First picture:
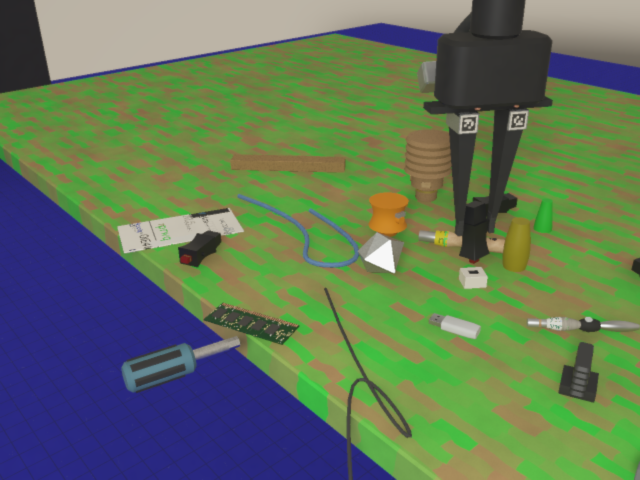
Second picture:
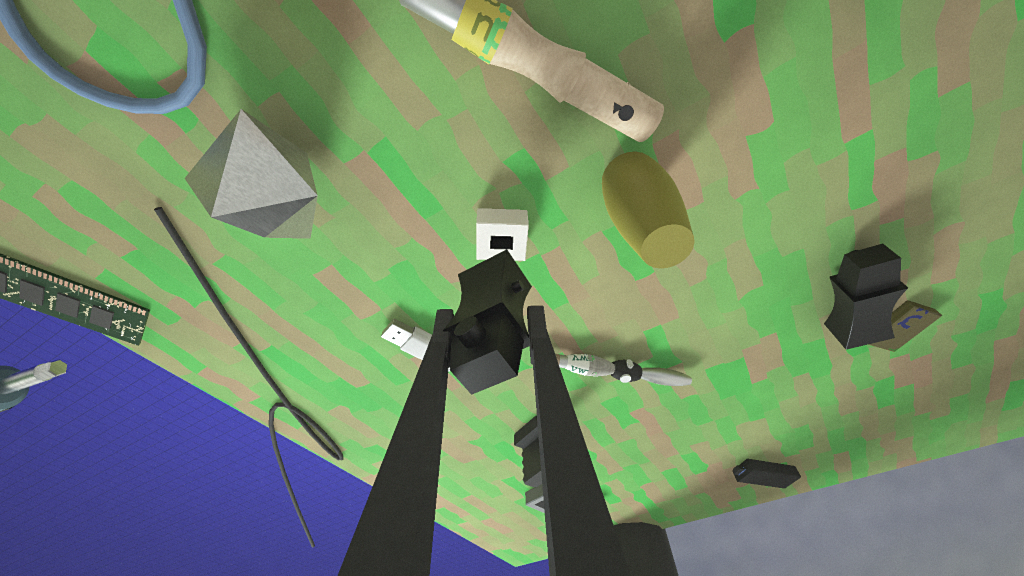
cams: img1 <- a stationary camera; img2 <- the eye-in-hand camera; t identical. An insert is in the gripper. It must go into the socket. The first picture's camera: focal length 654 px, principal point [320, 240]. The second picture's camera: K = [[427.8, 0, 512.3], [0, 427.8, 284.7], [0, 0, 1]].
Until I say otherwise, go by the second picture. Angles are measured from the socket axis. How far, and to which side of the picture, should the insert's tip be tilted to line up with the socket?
3.4° to the left
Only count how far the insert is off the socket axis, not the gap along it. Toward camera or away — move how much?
4.3 mm toward the camera.
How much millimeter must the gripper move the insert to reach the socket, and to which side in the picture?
2.3 mm to the right
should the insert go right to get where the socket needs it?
yes
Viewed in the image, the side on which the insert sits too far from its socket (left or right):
Left
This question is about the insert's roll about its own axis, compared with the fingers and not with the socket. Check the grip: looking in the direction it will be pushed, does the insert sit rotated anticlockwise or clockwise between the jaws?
It sits rotated anticlockwise between the jaws.
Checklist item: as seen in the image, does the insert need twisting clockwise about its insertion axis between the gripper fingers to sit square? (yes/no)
Yes
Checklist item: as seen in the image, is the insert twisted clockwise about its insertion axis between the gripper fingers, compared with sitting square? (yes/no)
No
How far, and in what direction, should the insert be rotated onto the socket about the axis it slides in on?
33.8 degrees clockwise
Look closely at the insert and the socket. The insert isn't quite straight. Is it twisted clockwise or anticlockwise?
anticlockwise
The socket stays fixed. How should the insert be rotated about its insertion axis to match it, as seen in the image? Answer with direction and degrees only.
clockwise 33.8 degrees
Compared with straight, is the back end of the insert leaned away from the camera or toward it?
Toward the camera
